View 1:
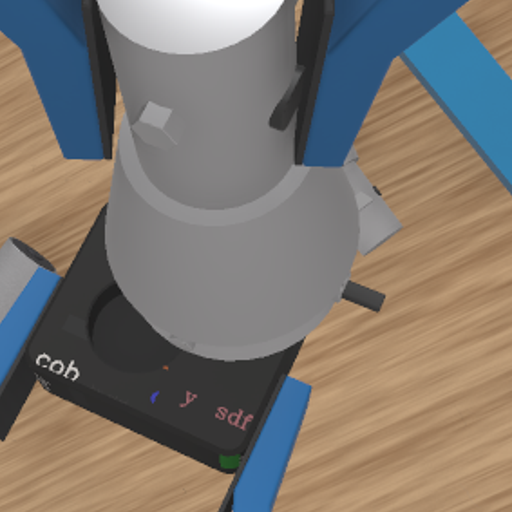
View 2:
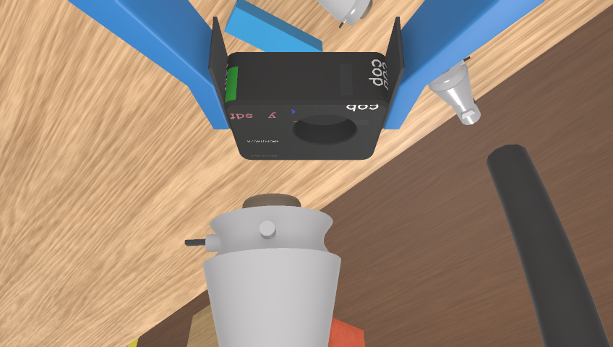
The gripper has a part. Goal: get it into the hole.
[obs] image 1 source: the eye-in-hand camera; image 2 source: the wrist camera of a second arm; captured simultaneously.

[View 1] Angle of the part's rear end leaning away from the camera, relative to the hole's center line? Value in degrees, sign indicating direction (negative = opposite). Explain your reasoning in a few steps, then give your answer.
If it were straight, the part would be seen about 22° from end-on
It's seen about 23° from end-on
Its rear end leans 23 - 22 = 1° farther from the camera, so its tip points closer to the camera
Answer: +1

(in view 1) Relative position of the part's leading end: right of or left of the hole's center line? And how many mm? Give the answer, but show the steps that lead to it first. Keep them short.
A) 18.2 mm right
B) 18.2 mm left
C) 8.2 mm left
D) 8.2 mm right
Tip at [237, 271], hole at [138, 323]
Gap along the axis ≈ 18.8 mm
Pushed straight in, it lands at [238, 310]
Its miss has a component of 100.7 px right
Scale that way ≈ 5.52 px/mm
Offset = 100.7 / 5.52 = 18.2 mm
Answer: A
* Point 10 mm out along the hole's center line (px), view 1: [132, 303]
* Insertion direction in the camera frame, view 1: [0.05, 0.36, 0.93]
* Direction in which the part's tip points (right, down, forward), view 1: [0.10, 0.36, 0.93]
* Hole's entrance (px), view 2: [324, 131]
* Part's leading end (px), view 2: [271, 203]
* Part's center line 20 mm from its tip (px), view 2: [273, 271]
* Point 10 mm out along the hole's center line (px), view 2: [324, 162]
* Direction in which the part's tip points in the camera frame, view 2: [-0.05, -0.92, 0.39]
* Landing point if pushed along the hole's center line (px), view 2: [273, 145]

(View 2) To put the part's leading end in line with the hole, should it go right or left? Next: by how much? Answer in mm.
15.2 mm right

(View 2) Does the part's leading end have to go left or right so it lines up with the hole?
Right
